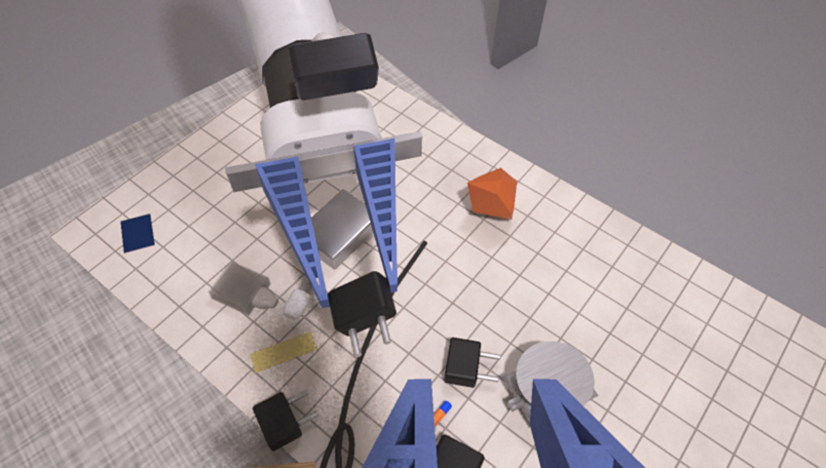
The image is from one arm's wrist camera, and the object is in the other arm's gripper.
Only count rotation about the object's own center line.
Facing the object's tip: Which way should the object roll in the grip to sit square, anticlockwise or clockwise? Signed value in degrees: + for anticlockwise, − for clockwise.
-24.5
